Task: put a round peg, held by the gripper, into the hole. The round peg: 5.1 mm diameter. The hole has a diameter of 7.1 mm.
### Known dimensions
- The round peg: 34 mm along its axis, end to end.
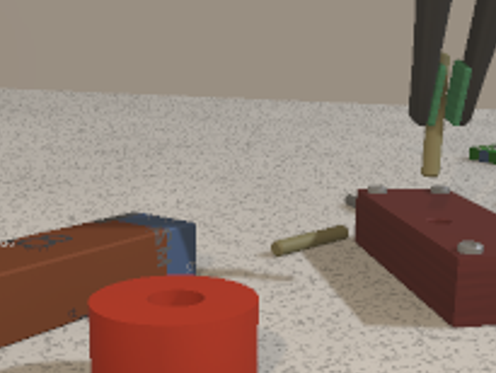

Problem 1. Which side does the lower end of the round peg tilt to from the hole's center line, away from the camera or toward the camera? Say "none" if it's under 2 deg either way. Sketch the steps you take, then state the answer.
If it were straight, the round peg would be seen about 81° from end-on
It's seen about 92° from end-on
Its rear end leans 92 - 81 = 11° away from the camera, so its lower end points toward the camera
So: toward
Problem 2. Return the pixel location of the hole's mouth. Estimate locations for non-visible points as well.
[439, 221]
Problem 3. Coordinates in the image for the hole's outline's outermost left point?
[426, 220]
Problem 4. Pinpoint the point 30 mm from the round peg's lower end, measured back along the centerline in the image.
[439, 68]
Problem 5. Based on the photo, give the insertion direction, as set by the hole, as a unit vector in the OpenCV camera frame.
[-0.07, 0.97, 0.25]
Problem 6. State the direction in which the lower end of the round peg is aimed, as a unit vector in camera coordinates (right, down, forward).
[-0.09, 0.99, 0.05]
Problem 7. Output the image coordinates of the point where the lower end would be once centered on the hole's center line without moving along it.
[442, 175]
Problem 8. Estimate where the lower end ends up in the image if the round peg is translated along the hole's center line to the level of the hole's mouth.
[426, 223]
